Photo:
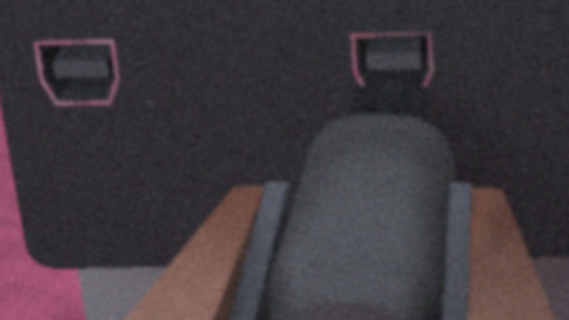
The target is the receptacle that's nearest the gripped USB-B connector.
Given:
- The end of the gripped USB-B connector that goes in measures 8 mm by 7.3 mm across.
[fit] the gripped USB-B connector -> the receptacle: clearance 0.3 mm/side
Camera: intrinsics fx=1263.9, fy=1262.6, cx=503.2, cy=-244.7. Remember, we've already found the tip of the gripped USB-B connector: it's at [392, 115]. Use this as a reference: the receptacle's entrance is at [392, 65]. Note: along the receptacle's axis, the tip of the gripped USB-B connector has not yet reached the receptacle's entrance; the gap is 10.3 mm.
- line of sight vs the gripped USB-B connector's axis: 28°
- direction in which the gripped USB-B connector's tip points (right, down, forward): [0.00, -0.19, 0.98]
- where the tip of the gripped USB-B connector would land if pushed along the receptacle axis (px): [399, 64]

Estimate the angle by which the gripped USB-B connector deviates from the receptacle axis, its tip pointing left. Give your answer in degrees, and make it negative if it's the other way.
-1

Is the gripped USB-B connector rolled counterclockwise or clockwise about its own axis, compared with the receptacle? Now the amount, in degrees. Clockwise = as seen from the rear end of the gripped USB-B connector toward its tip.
2° clockwise

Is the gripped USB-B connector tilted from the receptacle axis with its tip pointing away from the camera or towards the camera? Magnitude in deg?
7° away

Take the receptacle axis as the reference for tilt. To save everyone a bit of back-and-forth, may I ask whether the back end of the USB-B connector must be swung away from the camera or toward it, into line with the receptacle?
Away

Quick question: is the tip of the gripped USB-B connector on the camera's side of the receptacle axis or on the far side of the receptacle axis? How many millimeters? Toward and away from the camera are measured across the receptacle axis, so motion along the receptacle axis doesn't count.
0.2 mm to the camera's side
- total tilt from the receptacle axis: 7°
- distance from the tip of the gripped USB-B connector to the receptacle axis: 0.8 mm
